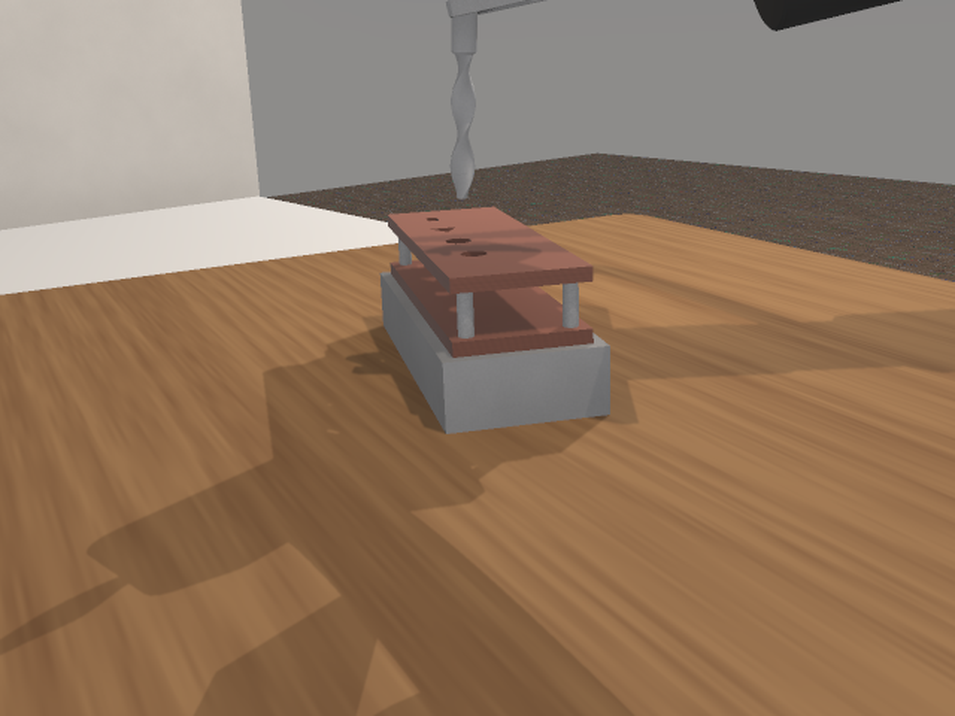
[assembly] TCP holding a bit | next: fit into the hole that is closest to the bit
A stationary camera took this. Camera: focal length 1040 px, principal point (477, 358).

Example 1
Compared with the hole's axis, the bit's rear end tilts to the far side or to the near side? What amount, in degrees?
near side, 1 degree
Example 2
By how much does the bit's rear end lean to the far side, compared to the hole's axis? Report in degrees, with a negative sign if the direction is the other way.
-1
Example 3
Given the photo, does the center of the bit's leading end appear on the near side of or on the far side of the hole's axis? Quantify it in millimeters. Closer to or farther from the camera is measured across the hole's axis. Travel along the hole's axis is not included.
Unclear from this view: somewhere between 7.0 mm to the near side and 3.0 mm to the far side. I'd look again from closer, or from another side.
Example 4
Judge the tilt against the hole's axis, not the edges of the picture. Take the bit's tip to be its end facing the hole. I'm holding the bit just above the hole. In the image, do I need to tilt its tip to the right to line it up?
Yes
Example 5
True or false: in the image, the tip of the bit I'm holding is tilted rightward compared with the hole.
False
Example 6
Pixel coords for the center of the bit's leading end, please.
(462, 197)
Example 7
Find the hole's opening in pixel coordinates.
(473, 253)
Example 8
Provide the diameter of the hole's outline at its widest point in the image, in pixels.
27 px
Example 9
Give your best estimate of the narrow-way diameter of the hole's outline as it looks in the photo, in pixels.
5 px
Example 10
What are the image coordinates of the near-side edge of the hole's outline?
(474, 256)
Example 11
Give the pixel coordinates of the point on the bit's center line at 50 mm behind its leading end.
(464, 30)
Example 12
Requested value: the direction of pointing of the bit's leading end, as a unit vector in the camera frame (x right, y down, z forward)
[-0.02, 0.95, 0.32]
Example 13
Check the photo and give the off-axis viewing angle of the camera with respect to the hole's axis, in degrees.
78 degrees
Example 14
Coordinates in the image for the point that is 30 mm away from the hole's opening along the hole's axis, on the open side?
(470, 160)
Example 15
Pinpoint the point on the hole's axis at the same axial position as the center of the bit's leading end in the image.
(471, 194)
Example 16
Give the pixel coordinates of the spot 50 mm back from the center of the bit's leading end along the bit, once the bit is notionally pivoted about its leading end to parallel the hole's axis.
(455, 30)
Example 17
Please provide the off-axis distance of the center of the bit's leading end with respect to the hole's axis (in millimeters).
5.3 mm
